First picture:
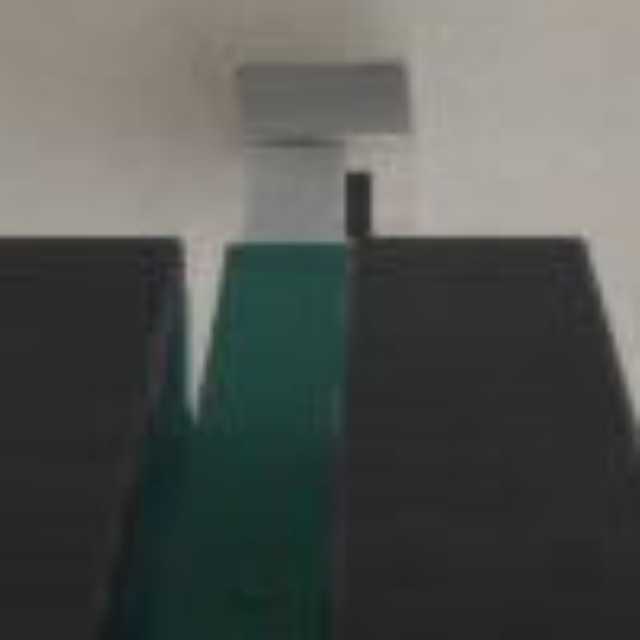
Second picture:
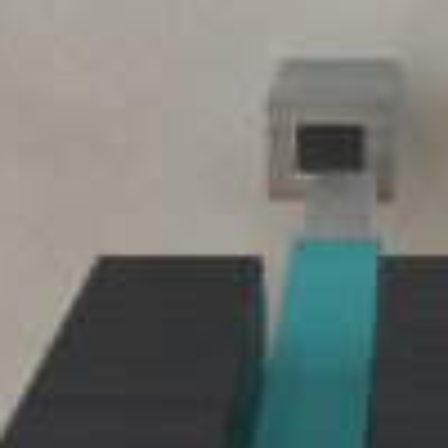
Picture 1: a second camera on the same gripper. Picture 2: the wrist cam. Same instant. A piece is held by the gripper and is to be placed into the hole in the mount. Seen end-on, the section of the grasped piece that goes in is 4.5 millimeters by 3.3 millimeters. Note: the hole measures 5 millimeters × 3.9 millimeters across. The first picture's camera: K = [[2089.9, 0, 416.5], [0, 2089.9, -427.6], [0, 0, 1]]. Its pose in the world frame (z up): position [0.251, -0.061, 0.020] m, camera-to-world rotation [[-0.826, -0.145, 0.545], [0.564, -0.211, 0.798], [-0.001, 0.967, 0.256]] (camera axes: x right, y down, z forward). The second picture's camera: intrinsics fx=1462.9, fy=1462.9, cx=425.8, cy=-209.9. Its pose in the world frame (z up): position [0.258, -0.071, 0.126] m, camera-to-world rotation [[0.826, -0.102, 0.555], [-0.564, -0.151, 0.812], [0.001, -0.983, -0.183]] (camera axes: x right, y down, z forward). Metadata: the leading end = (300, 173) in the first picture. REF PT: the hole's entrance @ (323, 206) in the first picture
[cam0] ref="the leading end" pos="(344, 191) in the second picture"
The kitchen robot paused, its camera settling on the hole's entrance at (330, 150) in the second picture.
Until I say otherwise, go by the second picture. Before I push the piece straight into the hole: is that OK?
Not yet. Swing the piece's back end 2° left, pivoting on its leading end. Move the piece 1.7 mm left and 2.4 mm toward the camera. Then slide it straight in.
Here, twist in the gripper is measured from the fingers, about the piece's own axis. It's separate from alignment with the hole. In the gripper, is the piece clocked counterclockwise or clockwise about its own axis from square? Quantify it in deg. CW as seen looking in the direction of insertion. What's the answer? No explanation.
0°
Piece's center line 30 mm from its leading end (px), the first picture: (257, 576)
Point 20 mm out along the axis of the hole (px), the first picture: (320, 462)
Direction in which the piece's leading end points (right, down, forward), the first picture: [0.00, -0.22, 0.98]
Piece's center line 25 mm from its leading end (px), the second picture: (320, 407)
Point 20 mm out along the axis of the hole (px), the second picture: (296, 291)
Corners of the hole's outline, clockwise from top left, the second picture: (295, 125), (364, 126), (364, 175), (296, 174)
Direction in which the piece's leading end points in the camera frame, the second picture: [0.00, -0.22, 0.98]
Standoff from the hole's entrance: 1.2 mm
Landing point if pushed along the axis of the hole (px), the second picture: (346, 184)
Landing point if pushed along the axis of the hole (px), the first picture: (301, 161)
